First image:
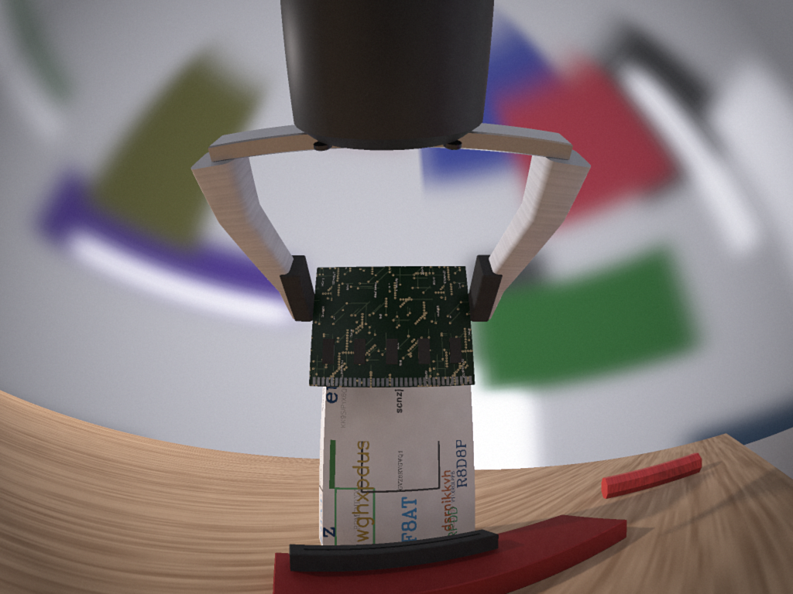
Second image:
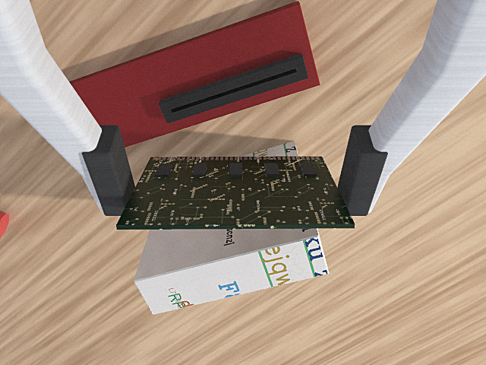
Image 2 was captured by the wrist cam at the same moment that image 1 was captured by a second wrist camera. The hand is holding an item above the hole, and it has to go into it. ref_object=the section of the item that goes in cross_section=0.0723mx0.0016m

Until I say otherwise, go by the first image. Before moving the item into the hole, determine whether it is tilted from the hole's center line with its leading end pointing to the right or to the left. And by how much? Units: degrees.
right, 1°
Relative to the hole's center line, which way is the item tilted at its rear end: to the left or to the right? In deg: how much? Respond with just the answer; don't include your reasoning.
left, 1°
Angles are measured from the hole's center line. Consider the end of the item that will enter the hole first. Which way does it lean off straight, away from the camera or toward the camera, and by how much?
Away from the camera, 5°
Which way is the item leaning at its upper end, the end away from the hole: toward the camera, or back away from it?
Toward the camera
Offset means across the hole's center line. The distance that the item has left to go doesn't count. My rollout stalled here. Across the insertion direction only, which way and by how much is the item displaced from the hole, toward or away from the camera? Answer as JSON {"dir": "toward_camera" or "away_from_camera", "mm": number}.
{"dir": "away_from_camera", "mm": 7.9}
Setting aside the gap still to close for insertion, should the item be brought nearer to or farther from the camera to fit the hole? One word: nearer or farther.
nearer
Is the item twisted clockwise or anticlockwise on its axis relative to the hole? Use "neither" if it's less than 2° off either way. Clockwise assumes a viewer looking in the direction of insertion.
clockwise
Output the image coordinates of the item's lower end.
(391, 387)
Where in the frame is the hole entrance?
(399, 546)
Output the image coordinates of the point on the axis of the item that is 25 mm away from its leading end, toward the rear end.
(391, 331)
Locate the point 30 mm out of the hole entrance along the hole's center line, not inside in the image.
(399, 475)
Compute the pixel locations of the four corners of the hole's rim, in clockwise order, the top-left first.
(306, 548), (476, 533), (479, 534), (307, 550)
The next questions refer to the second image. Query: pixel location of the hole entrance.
(232, 91)
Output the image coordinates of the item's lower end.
(236, 158)
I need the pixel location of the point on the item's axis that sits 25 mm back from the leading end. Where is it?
(236, 182)
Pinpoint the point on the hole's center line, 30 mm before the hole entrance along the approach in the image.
(231, 110)
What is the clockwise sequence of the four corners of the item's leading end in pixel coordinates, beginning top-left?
(154, 156), (318, 156), (318, 159), (154, 160)
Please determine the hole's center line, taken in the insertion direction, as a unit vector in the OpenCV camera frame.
[0.00, -0.49, 0.87]
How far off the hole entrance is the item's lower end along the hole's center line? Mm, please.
67.1 mm
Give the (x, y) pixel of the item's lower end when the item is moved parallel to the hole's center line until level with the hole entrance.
(238, 105)
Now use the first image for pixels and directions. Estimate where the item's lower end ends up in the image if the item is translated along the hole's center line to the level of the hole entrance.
(391, 540)
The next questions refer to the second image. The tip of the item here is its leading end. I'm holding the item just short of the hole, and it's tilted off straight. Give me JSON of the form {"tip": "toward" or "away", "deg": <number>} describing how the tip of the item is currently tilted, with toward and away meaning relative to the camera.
{"tip": "away", "deg": 5}
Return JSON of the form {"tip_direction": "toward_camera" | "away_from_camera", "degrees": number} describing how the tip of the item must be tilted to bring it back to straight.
{"tip_direction": "toward_camera", "degrees": 5}
